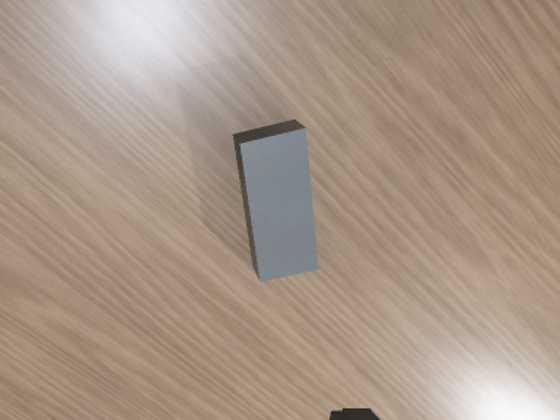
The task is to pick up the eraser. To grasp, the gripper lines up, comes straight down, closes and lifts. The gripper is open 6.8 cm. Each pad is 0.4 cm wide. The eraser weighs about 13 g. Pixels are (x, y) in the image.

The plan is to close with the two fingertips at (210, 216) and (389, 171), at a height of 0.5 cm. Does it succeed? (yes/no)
yes
